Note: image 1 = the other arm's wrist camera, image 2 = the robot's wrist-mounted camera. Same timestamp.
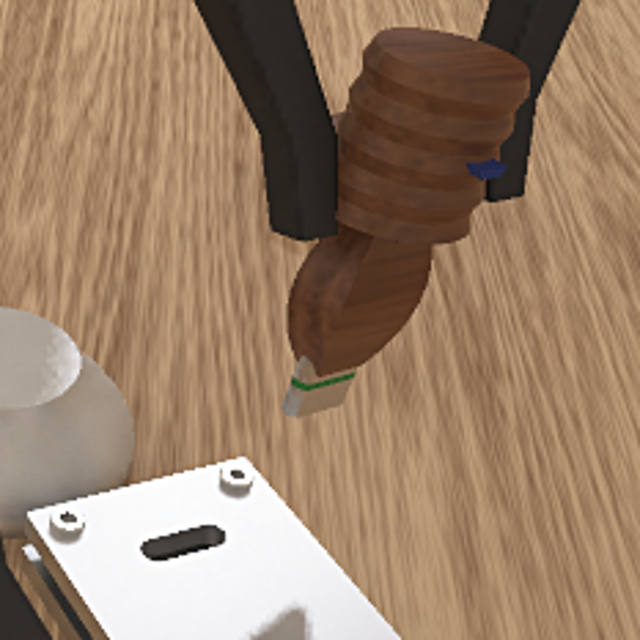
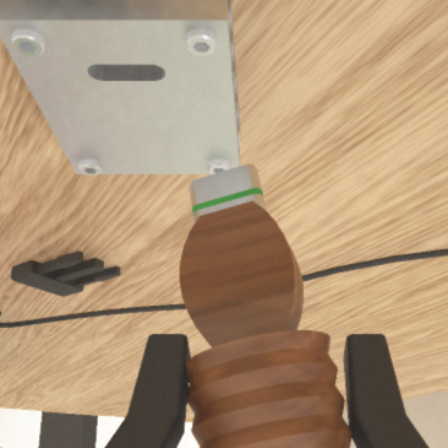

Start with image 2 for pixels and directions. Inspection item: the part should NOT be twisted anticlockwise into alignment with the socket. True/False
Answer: True
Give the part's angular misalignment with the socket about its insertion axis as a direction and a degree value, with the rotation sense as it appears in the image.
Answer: anticlockwise 13 deg
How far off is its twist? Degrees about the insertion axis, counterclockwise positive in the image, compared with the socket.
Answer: +13
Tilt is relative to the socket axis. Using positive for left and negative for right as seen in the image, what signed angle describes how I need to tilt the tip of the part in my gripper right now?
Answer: -10°
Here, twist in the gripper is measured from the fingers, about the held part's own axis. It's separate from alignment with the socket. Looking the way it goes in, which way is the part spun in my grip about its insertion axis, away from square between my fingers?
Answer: Counterclockwise
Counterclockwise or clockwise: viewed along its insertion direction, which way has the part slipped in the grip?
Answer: It has slipped counterclockwise in the grip.
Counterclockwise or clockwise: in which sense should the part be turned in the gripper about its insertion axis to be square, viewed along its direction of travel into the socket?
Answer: Clockwise
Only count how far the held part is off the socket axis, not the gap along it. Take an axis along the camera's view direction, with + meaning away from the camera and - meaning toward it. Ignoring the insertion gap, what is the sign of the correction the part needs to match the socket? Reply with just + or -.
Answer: +
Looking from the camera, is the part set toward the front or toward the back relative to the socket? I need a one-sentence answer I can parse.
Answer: It is set toward the front.
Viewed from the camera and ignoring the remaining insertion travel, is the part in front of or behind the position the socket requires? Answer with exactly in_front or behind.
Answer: in_front
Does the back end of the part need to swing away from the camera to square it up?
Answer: Yes
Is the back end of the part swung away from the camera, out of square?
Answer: No
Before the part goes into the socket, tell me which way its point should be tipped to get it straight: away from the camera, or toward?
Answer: Toward
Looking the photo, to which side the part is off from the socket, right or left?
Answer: Right
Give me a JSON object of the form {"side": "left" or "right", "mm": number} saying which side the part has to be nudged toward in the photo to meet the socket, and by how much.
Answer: {"side": "left", "mm": 21}
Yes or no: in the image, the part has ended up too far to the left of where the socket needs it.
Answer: No
